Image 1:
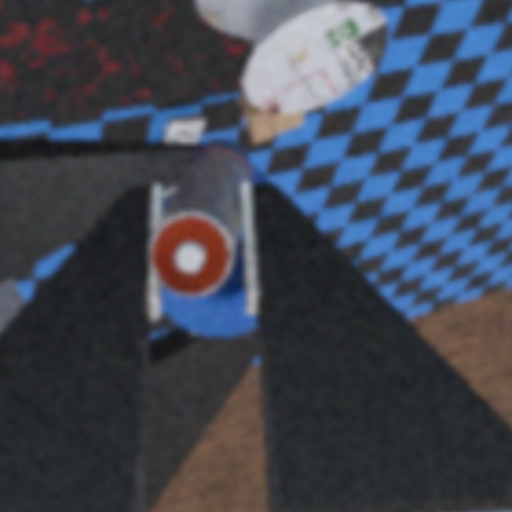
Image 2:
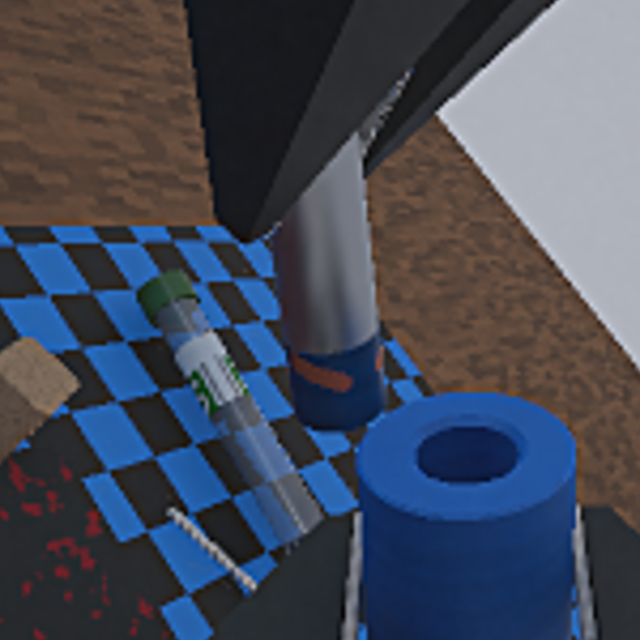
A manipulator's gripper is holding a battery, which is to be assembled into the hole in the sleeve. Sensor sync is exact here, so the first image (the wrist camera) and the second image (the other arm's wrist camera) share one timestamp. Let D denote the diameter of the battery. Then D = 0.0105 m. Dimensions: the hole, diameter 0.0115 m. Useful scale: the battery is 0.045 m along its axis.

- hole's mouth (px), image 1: (220, 266)
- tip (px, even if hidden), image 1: (220, 169)
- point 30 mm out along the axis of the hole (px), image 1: (220, 341)
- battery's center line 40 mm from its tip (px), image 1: (194, 244)
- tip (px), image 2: (340, 407)
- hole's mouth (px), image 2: (467, 447)
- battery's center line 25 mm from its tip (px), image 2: (316, 213)
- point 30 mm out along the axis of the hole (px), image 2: (463, 192)
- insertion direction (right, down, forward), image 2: [-0.01, 0.93, 0.37]
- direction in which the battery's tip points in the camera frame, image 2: [0.03, 0.90, 0.44]
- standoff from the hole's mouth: 1 mm
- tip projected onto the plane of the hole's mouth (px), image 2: (341, 411)
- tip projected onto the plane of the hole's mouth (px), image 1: (220, 168)
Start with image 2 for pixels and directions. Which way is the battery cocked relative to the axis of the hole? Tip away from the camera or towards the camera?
away
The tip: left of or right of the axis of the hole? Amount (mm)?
left, 14 mm
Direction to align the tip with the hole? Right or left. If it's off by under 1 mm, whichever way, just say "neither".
right
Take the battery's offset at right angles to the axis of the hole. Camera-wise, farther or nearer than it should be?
Farther
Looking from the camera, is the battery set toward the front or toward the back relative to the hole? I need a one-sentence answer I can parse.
It is set toward the back.
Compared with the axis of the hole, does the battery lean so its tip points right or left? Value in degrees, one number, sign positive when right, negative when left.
3
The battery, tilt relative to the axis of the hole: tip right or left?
right
